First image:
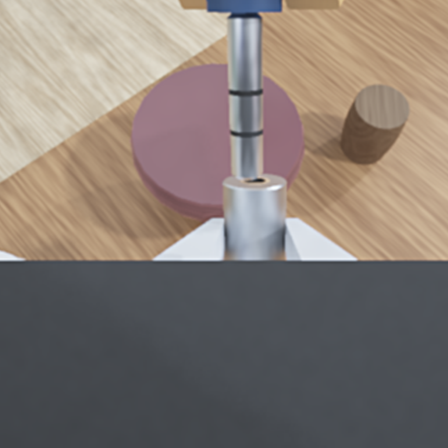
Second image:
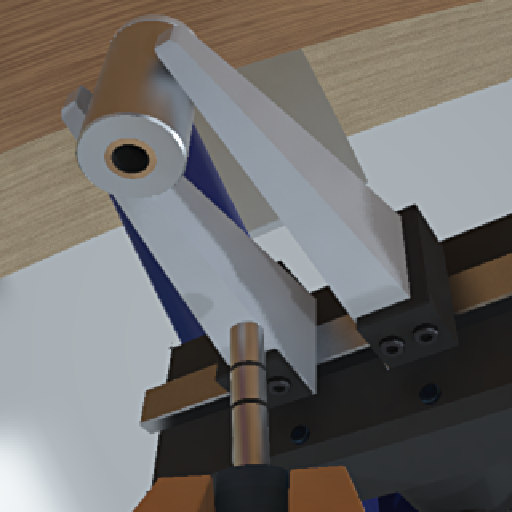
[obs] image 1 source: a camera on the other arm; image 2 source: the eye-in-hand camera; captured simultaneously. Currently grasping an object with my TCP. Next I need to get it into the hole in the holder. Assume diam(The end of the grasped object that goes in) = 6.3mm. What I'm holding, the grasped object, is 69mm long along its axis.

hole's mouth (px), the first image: x=254, y=180
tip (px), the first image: x=247, y=176
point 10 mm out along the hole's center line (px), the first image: x=254, y=146
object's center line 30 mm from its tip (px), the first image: x=244, y=12
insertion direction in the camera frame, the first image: [0.00, 0.94, 0.35]
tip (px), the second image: x=246, y=326
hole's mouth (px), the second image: x=130, y=158
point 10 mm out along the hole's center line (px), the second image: x=121, y=198
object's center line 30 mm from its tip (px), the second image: x=252, y=477
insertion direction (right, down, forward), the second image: [0.02, -0.80, 0.60]
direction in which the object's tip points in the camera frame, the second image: [-0.05, -0.86, 0.50]
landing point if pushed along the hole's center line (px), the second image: x=248, y=285
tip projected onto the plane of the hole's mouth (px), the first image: x=247, y=224
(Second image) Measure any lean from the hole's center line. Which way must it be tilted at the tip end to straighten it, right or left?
right
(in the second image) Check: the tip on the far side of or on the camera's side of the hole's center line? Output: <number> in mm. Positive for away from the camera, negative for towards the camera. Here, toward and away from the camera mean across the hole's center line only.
28.7
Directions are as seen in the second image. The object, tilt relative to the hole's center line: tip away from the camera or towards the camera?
towards
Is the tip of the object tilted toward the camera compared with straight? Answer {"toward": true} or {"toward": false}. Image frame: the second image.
{"toward": true}
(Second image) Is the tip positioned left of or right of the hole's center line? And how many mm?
right, 24.0 mm
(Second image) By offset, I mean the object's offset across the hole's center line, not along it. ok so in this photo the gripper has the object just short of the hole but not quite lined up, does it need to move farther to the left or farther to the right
farther to the left
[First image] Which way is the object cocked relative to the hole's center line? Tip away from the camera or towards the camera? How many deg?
away, 7.4°
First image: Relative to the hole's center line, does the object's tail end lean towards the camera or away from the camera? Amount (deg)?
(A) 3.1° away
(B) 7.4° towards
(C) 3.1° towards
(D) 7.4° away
B
